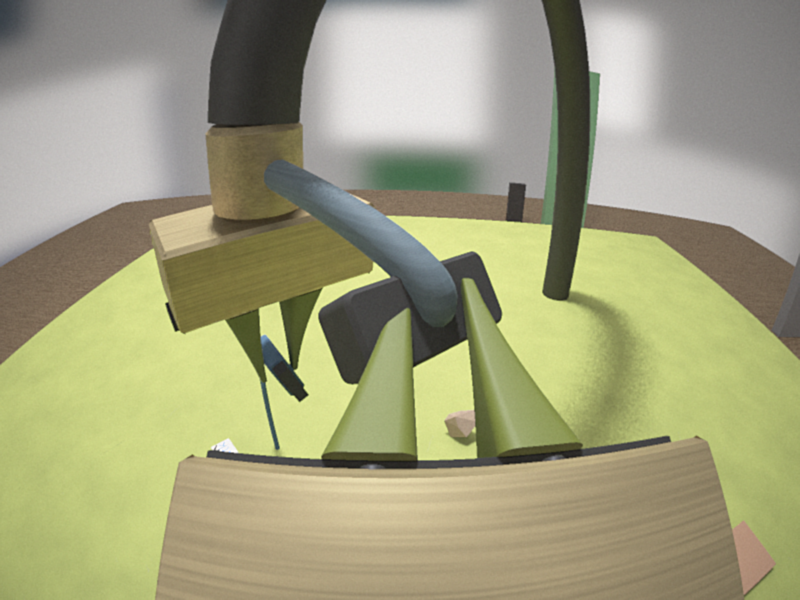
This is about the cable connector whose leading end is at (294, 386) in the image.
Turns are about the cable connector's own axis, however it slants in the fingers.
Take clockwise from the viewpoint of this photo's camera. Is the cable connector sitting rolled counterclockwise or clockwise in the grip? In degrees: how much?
counterclockwise, 22 degrees
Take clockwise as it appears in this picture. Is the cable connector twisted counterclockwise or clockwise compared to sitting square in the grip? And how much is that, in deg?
counterclockwise, 22 degrees
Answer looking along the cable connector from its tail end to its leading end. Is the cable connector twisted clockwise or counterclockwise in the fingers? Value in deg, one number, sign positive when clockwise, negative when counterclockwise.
22
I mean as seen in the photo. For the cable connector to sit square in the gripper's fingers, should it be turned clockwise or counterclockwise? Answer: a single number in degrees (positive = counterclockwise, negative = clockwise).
-22
